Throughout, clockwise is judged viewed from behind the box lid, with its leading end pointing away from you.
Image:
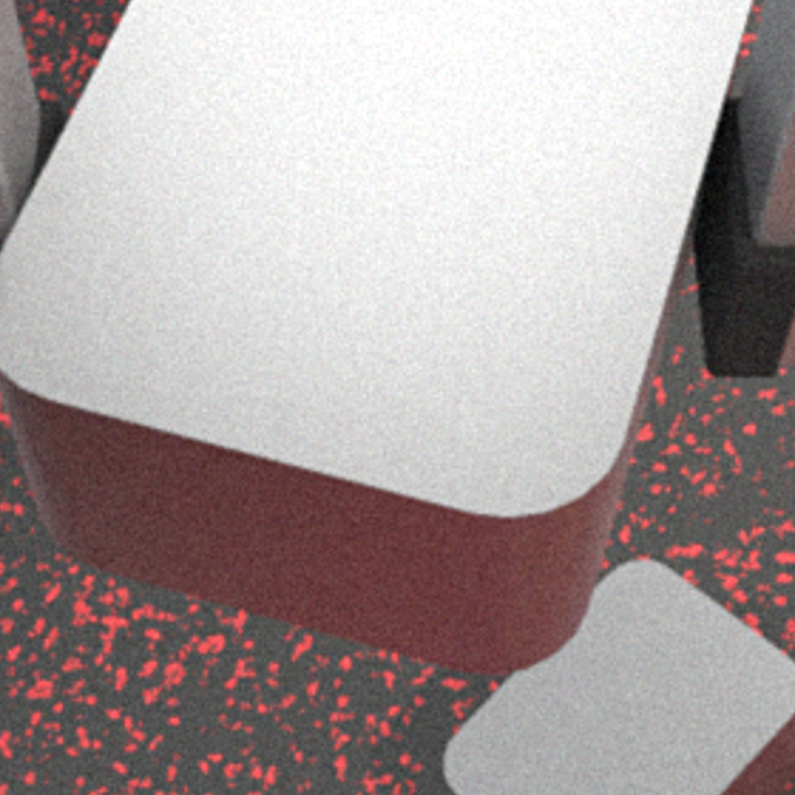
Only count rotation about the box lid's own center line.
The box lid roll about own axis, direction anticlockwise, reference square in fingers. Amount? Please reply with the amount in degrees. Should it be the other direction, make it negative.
-17
